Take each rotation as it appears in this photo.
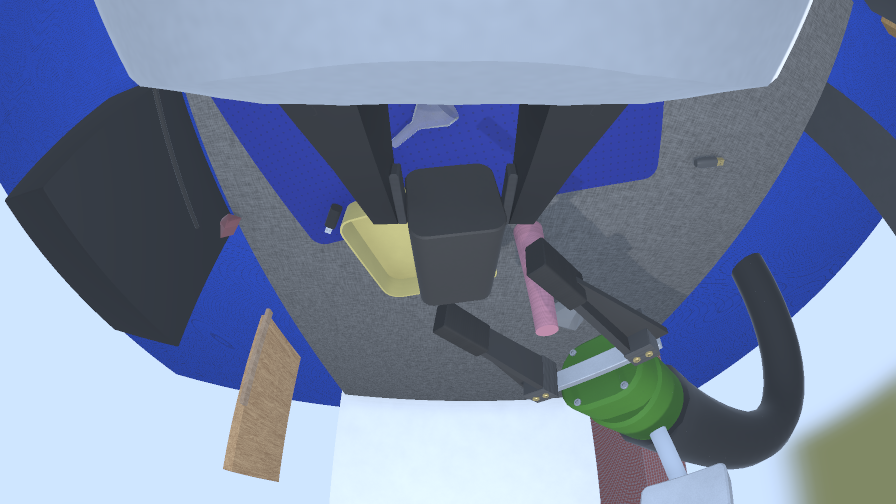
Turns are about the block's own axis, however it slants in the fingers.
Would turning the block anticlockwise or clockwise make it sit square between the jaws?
Clockwise
